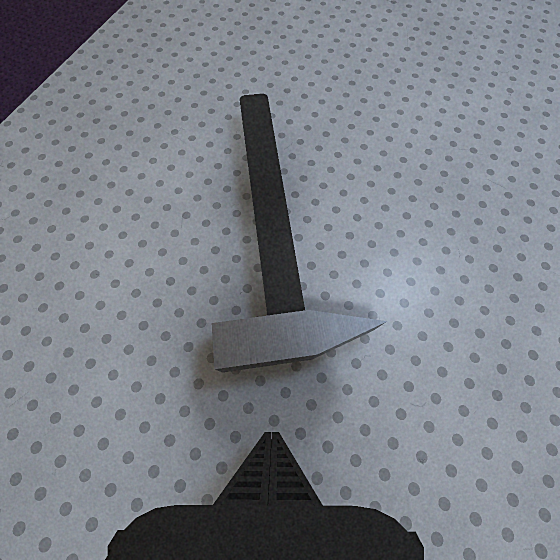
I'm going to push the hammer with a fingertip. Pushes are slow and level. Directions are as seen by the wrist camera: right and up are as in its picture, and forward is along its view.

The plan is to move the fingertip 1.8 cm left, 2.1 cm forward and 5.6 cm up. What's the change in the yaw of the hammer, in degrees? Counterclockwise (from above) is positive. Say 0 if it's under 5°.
-27

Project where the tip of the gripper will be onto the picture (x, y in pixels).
(240, 318)

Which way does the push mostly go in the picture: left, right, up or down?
up

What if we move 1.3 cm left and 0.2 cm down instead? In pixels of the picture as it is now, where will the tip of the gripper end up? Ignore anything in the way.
(246, 440)

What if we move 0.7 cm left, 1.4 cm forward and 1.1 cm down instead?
(260, 442)

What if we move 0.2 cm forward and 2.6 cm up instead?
(272, 382)

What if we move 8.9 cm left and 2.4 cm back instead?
(58, 465)

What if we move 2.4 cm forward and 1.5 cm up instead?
(273, 389)
